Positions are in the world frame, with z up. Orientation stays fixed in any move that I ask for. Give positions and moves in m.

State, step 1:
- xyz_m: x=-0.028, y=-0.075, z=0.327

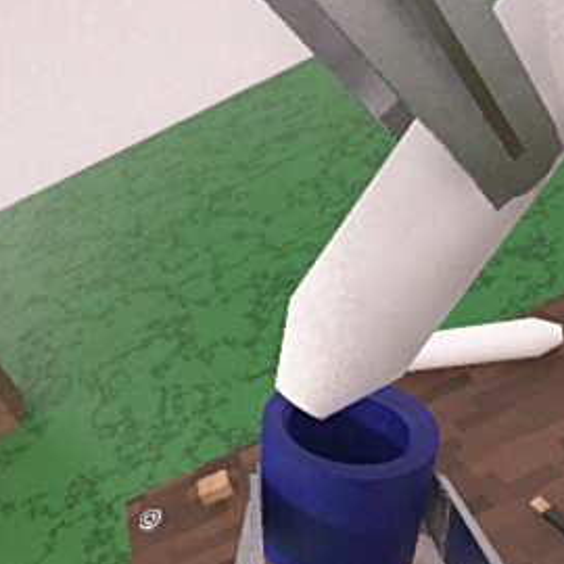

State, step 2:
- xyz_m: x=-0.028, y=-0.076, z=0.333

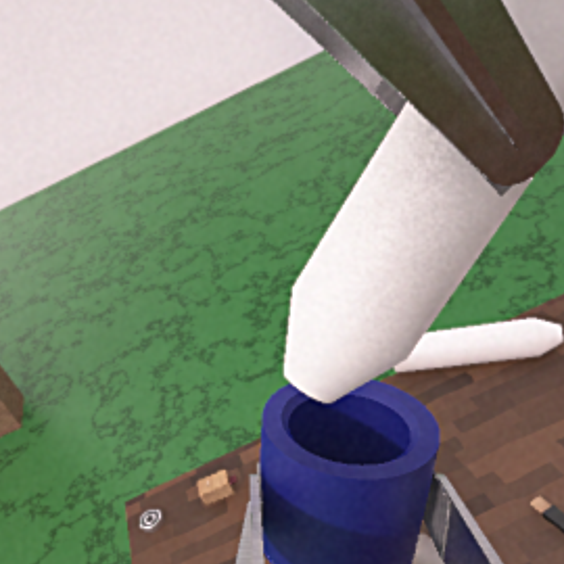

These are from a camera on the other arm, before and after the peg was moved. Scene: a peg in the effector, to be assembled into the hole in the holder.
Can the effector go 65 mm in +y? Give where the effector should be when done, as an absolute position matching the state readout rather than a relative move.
x=-0.028, y=-0.011, z=0.333
